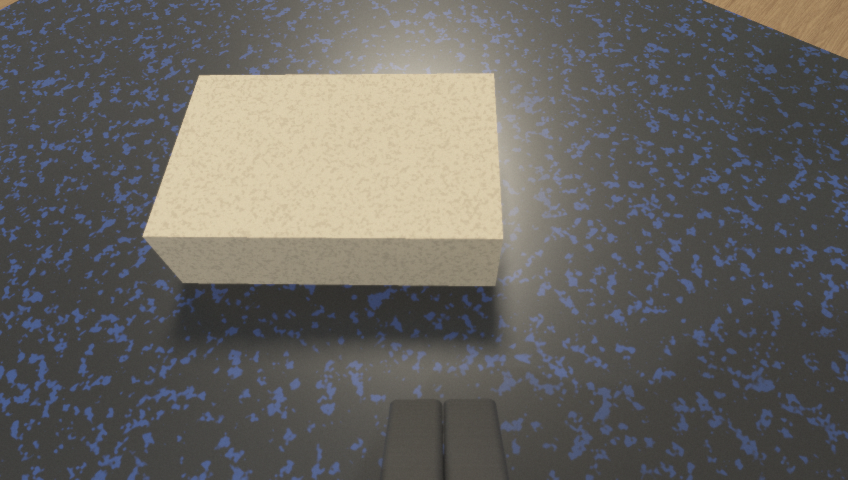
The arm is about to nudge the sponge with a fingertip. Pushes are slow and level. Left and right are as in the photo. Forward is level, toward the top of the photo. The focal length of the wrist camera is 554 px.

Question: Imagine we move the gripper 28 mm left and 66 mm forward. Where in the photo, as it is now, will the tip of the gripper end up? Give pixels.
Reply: (348, 200)

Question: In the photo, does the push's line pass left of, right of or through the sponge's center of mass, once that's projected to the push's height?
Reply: Through it

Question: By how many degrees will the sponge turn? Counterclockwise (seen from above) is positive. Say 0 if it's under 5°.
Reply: 0

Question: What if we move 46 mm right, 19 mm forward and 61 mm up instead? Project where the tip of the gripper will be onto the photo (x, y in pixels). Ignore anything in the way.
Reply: (724, 207)

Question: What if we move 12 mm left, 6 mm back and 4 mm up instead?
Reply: (389, 446)

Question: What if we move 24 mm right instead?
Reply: (543, 421)
